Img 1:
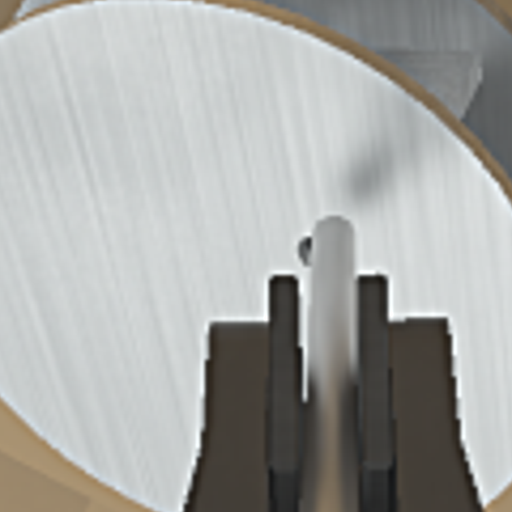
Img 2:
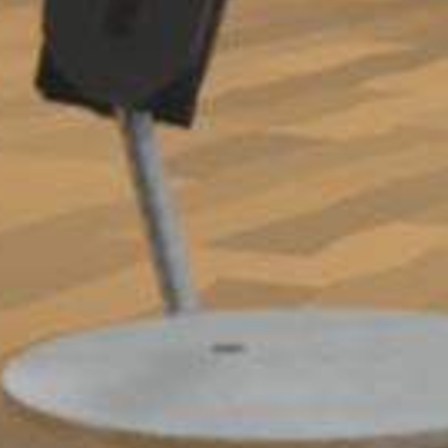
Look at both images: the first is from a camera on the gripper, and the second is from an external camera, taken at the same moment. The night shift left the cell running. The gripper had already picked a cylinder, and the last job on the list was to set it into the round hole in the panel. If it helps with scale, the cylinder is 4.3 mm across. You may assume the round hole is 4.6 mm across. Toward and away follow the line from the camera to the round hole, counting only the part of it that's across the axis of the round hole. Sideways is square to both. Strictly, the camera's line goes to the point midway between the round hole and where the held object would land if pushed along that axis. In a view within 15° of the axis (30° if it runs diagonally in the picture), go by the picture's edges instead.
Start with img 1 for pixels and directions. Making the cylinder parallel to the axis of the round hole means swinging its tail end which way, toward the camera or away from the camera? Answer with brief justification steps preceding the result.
Leading end at (333, 235)
30 mm back along its center line: (331, 385)
If it were straight, that would be at (219, 440)
The difference has a component of 82.7 px toward the camera
At about 8.25 px/mm, that's 82.7 / 8.25 = 10.0 mm
Its tail end leans asin(10.0 / 30) = 19° that way, so its leading end points away from the camera
=> Away
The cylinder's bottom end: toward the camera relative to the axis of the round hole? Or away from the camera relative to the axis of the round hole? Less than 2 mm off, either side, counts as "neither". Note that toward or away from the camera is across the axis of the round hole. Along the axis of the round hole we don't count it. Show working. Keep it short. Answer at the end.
Img 1: leading end at (333, 235), round hole at (318, 254)
Img 2: leading end at (182, 315), round hole at (227, 348)
Let g be the gap along the axis, d the offset away from img 1's camera, and s the offset to the right in img 1
s ≈ 0.4 mm
In img 1 it looks -2.3 mm out along the axis: 0.67 g + 0.75 d = -2.3
In img 2 it looks 4.5 mm out along the axis: 0.97 g - 0.11 d + 0.2 s = 4.5
Solving: g = 3.8 mm, d = -6.5 mm
=> Toward
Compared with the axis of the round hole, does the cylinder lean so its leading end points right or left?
Left
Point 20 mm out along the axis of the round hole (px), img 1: (248, 380)
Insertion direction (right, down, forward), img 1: [0.34, -0.67, 0.66]
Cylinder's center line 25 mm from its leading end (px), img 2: (136, 130)
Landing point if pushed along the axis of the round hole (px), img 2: (183, 343)
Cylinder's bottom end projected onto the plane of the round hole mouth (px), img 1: (346, 212)
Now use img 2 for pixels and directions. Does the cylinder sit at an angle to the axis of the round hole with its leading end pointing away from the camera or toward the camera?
Toward
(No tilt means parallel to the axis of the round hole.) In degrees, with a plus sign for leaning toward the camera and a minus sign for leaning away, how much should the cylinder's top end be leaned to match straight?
+19°
